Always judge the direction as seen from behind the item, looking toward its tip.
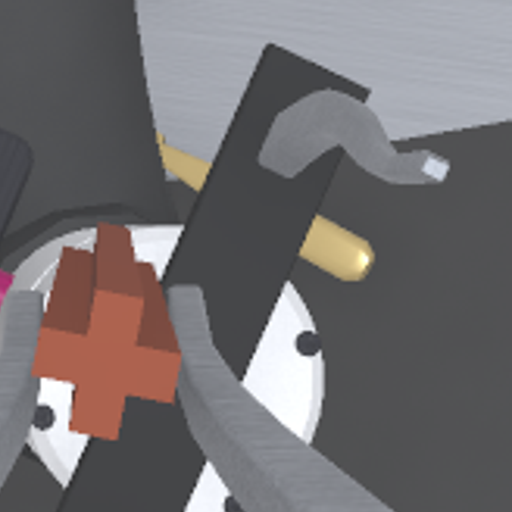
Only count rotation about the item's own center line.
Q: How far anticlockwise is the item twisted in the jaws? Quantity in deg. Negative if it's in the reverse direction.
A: -13

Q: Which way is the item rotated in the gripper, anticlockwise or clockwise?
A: Clockwise
